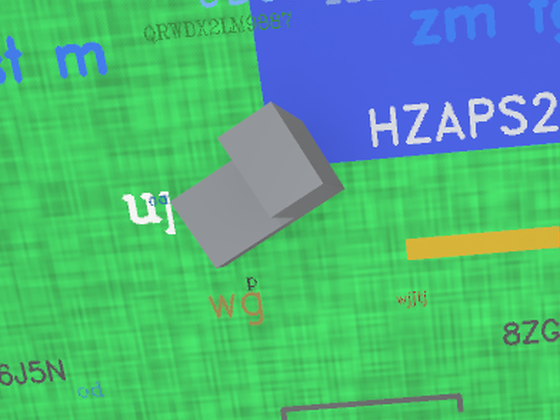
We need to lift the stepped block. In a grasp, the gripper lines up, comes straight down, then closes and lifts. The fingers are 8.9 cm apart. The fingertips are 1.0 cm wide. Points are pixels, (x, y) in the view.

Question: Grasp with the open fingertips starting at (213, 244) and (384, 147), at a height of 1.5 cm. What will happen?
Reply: It's held firmly, and lifts cleanly.
